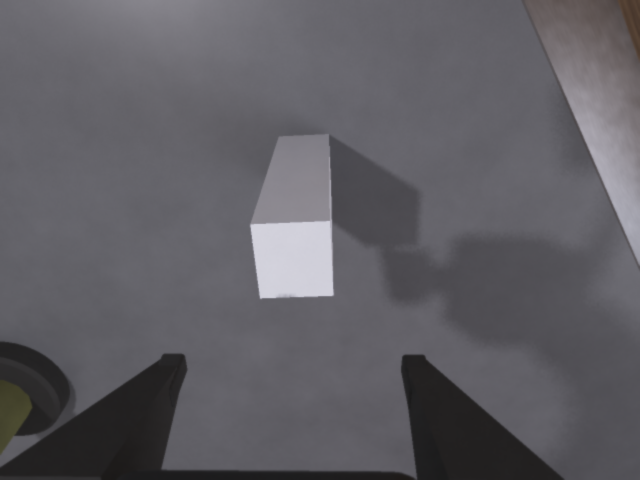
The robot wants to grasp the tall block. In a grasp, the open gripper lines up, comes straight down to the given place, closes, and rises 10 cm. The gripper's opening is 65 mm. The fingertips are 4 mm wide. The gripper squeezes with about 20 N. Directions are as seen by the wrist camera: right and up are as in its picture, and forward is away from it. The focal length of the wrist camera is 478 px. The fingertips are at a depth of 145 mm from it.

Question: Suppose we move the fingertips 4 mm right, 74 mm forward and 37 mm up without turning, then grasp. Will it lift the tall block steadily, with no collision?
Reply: Yes

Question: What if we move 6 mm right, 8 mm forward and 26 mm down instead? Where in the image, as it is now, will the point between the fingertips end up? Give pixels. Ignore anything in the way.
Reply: (314, 435)

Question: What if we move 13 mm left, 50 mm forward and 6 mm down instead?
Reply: (268, 345)

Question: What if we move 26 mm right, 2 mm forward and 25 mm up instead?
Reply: (379, 280)
